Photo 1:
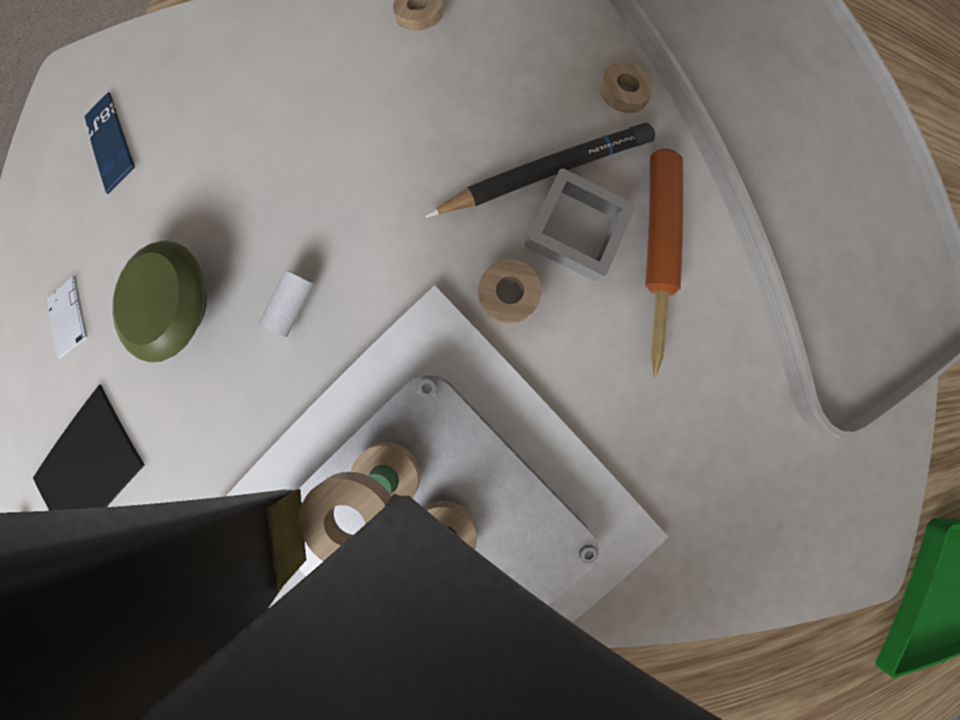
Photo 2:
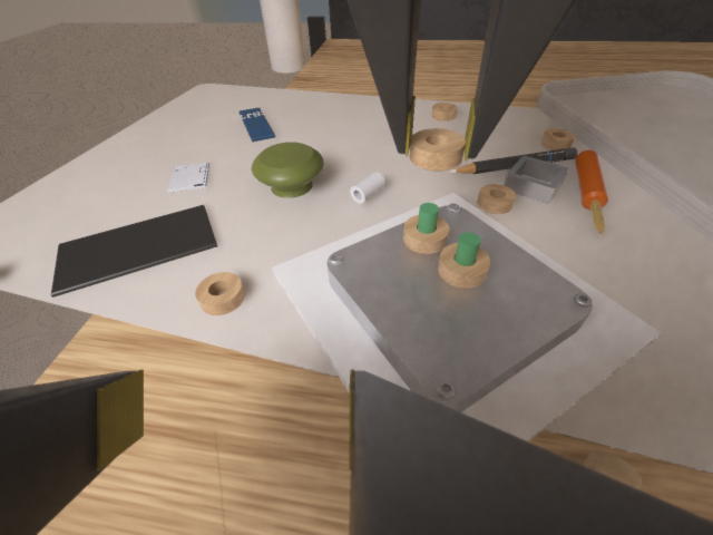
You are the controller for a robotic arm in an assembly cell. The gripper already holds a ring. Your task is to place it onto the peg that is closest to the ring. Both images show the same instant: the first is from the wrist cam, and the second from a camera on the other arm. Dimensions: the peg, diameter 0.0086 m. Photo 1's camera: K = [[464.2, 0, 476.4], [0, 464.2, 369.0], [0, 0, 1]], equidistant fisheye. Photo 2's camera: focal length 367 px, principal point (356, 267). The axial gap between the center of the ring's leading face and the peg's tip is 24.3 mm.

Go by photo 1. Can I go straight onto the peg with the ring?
Yes. It's lined up and straight, so push it straight on.
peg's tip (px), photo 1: (375, 489)
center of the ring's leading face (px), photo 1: (353, 515)
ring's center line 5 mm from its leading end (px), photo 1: (347, 522)
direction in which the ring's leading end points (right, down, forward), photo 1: [0.00, 0.00, 1.00]
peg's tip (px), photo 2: (429, 208)
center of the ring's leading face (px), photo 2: (435, 158)
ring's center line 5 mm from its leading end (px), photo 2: (437, 146)
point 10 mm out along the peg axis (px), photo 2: (431, 188)
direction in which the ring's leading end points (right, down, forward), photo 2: [0.04, 0.71, 0.70]
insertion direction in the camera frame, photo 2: [0.03, 0.71, 0.70]
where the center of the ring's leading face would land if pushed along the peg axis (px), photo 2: (429, 208)
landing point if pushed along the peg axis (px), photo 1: (375, 489)
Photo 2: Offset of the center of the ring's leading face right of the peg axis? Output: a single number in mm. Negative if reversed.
0
